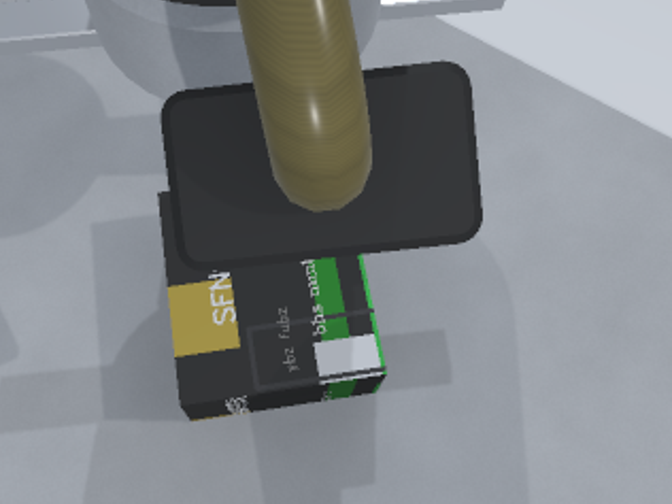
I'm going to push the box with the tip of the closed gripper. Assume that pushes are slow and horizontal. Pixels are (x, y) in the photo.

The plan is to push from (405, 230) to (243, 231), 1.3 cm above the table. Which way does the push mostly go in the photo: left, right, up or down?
left

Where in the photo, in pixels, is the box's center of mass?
(267, 293)

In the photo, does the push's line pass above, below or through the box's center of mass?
Above it

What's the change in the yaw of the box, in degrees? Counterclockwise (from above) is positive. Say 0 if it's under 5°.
34
